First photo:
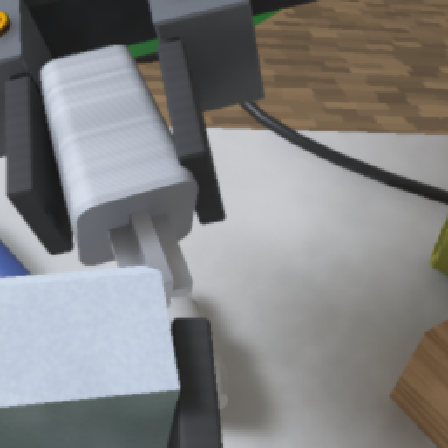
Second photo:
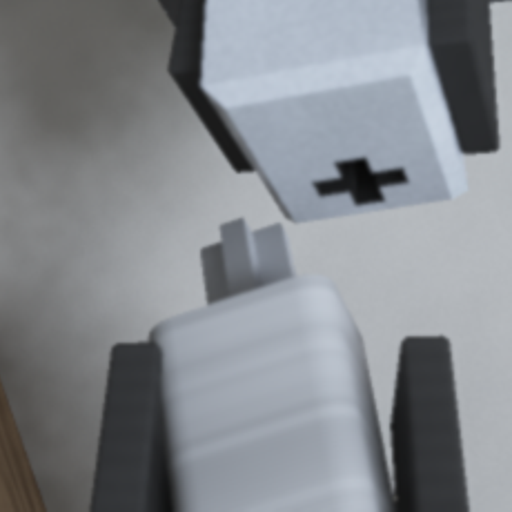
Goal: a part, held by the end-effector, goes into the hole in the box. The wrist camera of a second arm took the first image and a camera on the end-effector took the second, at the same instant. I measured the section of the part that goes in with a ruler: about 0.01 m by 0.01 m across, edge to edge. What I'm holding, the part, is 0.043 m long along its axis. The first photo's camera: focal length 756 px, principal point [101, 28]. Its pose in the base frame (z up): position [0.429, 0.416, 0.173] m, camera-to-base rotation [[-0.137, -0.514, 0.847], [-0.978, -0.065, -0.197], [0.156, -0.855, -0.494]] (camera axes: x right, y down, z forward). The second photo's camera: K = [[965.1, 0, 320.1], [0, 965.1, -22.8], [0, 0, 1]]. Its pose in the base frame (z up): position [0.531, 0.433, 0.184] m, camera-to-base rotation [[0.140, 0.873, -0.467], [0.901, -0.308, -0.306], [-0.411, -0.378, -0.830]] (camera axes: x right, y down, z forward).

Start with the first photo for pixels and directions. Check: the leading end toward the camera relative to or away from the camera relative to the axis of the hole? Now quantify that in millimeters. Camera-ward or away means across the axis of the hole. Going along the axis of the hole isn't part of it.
Away, 1.7 mm

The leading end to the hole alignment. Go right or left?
Left

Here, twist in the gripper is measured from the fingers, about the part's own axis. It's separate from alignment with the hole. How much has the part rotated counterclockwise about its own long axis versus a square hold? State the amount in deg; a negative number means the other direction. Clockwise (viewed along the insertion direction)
13.8

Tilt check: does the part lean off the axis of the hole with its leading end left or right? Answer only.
Right

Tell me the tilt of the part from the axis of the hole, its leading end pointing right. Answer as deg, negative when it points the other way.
10.9

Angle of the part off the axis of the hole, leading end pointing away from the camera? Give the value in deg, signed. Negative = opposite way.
3.3

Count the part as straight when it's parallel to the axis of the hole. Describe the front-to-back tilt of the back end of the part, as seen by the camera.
Leaning toward the camera

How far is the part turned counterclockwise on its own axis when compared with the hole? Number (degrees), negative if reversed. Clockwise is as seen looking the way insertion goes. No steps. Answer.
-1.4
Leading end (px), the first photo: [163, 297]
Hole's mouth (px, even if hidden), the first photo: [69, 335]
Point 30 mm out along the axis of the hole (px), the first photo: [58, 162]
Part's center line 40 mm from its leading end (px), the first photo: [90, 94]
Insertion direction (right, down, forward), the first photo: [0.09, 0.71, -0.70]
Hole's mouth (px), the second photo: [360, 182]
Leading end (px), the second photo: [243, 240]
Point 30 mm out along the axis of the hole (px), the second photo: [379, 460]
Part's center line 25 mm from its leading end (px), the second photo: [282, 461]
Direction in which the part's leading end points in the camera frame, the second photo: [-0.21, -0.67, 0.71]
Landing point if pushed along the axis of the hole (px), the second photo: [244, 204]
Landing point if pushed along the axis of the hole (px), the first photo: [167, 328]
